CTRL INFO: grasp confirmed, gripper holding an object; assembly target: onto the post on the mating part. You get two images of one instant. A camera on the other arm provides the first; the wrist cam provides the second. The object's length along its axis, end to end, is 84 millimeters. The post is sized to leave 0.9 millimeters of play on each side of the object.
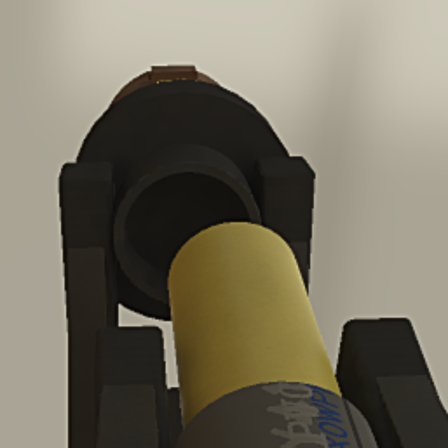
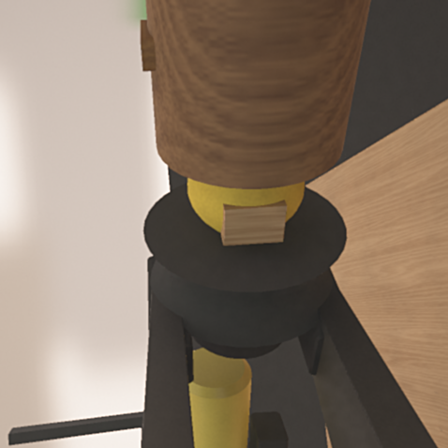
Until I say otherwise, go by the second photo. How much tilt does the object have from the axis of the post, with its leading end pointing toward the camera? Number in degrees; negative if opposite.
-9
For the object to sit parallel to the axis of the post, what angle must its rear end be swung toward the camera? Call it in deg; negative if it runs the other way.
-9
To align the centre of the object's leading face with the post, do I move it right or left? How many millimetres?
left, 6 mm
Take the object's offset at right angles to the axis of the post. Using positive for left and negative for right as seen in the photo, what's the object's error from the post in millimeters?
-6 mm
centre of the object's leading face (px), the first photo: (187, 236)
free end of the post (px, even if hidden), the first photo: (231, 275)
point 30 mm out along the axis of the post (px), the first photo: (215, 201)
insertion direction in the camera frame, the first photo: [0.02, 0.59, -0.81]
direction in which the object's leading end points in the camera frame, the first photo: [0.00, 0.45, -0.89]
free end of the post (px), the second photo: (213, 366)
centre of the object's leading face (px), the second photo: (237, 320)
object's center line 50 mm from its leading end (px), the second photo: (247, 148)
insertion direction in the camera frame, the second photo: [0.03, 0.85, 0.53]
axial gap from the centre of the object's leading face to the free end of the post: 16 mm
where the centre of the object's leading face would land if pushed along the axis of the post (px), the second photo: (236, 365)
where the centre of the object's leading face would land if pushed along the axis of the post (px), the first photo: (193, 277)
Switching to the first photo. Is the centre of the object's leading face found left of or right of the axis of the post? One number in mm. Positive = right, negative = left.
-6
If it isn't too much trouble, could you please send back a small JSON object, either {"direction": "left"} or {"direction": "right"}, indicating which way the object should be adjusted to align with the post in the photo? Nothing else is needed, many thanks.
{"direction": "right"}
